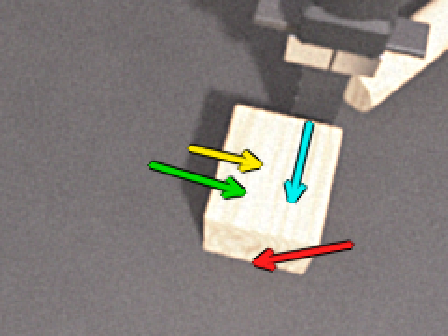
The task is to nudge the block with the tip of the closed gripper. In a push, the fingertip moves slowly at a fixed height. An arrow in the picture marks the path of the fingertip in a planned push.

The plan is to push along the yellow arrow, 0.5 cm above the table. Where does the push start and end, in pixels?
From (190, 148) to (258, 164)

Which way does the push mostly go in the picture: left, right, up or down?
right

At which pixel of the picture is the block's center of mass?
(270, 191)

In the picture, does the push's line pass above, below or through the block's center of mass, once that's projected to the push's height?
Above it

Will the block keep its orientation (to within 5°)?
No.
